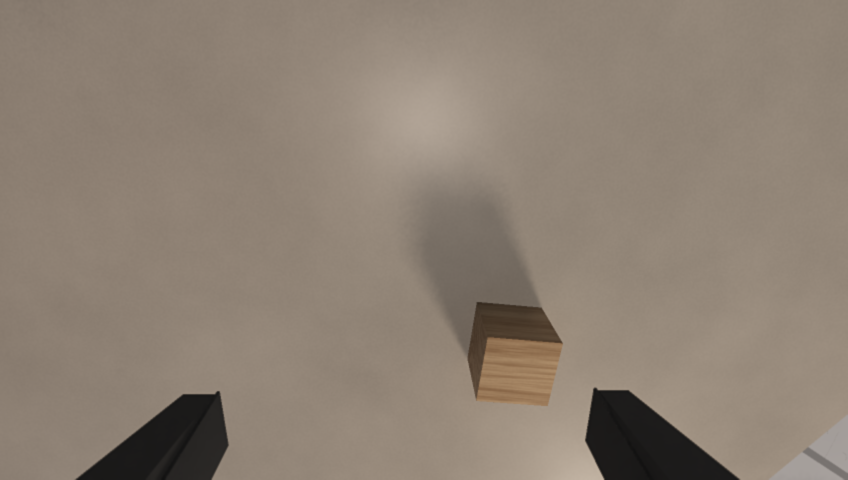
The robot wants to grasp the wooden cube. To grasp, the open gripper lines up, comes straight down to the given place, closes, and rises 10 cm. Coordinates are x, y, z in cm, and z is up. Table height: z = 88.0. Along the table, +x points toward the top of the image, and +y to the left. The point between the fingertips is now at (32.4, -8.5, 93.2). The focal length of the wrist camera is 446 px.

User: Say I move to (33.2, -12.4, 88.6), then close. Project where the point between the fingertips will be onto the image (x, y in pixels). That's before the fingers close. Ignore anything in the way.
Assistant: (524, 298)

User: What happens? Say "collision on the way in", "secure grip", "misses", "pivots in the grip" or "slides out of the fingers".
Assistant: secure grip
